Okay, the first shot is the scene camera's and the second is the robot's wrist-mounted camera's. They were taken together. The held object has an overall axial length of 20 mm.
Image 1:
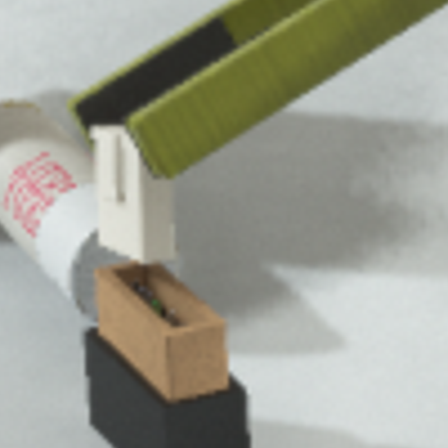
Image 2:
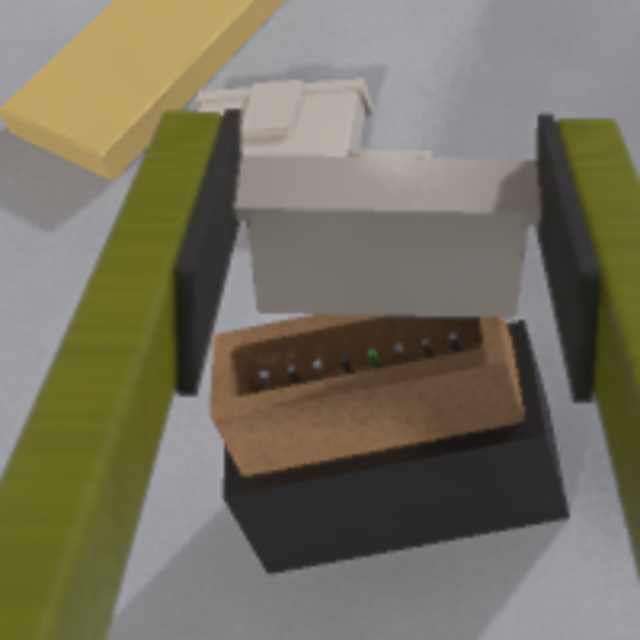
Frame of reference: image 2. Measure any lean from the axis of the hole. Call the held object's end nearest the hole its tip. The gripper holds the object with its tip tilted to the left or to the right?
The tip is tilted to the left.
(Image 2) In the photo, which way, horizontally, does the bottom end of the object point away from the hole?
Left
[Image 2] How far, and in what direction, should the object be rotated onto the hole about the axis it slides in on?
5 degrees counterclockwise
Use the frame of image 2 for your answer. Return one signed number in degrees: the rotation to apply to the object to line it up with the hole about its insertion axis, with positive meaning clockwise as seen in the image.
-5
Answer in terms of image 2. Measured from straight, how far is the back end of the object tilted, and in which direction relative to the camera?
11°, toward the camera
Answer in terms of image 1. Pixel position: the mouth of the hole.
[158, 295]
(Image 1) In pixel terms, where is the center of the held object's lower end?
[136, 253]
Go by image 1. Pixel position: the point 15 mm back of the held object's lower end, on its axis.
[133, 161]
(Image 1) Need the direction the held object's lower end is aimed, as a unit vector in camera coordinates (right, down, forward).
[0.02, 1.00, 0.07]
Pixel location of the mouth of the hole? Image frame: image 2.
[354, 347]
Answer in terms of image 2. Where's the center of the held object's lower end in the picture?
[386, 292]
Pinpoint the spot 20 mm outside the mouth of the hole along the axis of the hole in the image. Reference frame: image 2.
[304, 228]
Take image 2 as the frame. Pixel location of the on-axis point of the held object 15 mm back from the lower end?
[387, 211]
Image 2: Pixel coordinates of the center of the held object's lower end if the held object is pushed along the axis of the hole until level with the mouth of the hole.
[399, 325]
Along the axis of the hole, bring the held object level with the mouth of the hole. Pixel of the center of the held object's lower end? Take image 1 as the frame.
[138, 286]
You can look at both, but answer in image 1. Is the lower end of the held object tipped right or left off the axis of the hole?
Left
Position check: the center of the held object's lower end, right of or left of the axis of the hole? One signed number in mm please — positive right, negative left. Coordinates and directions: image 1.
-3.2
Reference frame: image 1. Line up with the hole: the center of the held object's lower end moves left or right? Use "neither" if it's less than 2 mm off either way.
Right
